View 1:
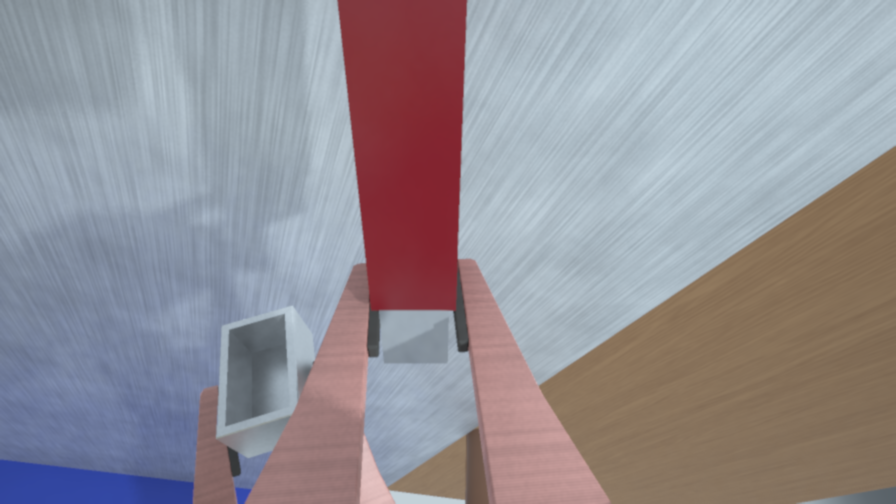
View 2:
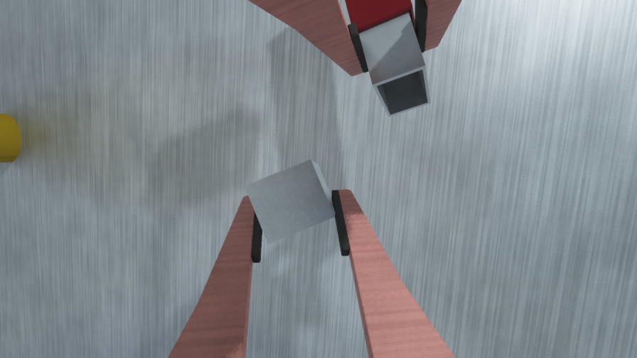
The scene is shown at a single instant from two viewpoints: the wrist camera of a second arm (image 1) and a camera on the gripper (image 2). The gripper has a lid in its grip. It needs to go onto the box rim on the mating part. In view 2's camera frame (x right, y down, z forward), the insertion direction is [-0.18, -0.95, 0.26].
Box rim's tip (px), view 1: [418, 322]
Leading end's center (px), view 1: [257, 365]
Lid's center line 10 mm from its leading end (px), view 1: [271, 379]
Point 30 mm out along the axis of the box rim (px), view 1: [420, 391]
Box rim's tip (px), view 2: [404, 95]
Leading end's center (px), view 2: [286, 173]
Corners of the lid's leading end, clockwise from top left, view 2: [244, 186], [310, 158], [317, 163], [269, 184]
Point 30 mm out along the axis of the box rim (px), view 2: [429, 180]
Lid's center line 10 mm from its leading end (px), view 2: [297, 198]
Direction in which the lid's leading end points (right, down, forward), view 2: [-0.39, -0.92, 0.04]
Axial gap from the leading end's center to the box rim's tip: 15 mm
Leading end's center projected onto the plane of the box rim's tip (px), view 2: [280, 134]
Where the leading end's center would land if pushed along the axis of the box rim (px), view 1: [244, 327]
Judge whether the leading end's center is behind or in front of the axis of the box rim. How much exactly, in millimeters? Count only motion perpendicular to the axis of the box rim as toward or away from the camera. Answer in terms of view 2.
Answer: Behind, 8 mm
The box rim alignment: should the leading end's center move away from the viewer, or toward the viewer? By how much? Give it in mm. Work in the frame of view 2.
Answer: Toward, 8 mm
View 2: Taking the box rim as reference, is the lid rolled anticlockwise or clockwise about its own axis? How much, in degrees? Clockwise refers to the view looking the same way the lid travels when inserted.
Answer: Clockwise, 14.6°
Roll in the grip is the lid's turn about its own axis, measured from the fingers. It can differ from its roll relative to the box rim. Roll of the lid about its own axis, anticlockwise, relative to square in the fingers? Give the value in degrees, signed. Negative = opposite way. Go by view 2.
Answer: +7.8
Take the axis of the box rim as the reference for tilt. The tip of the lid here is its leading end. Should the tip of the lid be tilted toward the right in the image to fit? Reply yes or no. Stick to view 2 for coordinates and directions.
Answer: yes
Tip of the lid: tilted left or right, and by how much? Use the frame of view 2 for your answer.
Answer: Left by 10.3°
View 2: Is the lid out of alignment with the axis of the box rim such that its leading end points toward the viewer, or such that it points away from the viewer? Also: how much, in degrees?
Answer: Toward, 13.9°
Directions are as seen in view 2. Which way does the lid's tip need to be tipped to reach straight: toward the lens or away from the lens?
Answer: Away from the lens, by 13.9°.
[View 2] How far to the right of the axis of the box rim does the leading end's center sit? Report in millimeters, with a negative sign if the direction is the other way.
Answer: -46
